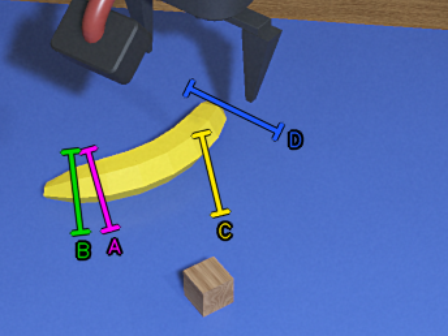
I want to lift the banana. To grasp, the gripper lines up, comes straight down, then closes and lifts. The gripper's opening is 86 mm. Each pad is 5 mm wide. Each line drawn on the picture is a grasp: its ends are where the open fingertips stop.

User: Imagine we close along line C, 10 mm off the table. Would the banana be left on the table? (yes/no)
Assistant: yes
